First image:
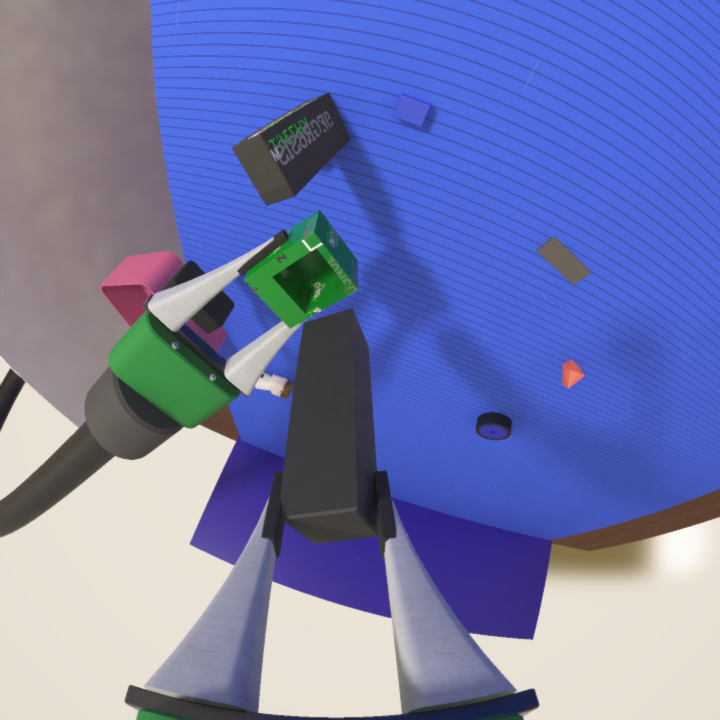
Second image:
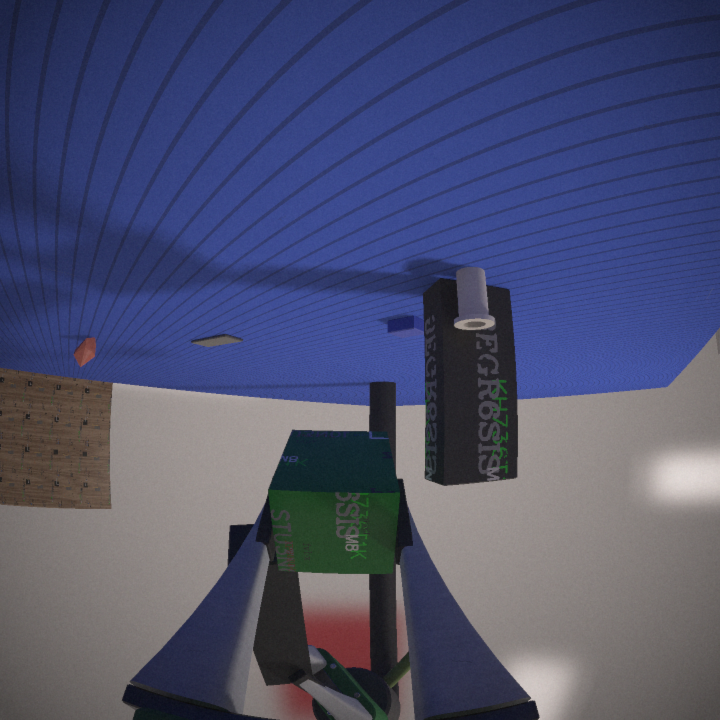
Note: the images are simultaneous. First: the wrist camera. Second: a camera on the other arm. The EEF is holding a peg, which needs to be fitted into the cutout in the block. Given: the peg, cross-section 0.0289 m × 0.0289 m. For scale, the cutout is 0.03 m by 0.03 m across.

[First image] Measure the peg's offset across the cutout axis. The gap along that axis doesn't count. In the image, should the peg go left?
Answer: Yes
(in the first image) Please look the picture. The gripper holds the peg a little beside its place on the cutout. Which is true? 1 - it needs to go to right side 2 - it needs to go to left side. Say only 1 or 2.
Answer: 2
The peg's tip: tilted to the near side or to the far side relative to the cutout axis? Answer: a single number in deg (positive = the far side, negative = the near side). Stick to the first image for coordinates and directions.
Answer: 0.3
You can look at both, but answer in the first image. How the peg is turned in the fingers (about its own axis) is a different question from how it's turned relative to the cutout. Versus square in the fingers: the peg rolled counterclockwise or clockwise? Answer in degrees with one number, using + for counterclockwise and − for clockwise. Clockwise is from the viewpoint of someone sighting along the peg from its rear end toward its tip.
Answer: 19.5
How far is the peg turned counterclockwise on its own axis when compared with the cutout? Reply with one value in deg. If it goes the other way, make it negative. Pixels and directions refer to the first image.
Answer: -14.4
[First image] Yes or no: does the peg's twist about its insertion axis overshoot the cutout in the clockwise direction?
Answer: Yes
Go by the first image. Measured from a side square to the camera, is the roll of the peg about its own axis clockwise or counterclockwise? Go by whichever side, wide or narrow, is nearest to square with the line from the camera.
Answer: Counterclockwise
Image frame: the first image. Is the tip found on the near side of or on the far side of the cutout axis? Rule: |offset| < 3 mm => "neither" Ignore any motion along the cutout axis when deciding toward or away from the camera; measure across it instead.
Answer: Far side
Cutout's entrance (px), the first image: (310, 282)
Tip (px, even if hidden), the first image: (336, 333)
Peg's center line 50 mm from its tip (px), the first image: (334, 399)
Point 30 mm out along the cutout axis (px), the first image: (304, 314)
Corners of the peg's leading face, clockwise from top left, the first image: (305, 322), (351, 308), (366, 345), (323, 356)
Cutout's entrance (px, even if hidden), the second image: (333, 525)
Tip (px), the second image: (260, 541)
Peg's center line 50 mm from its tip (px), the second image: (273, 609)
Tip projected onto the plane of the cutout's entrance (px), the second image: (258, 527)
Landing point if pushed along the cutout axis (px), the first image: (337, 325)
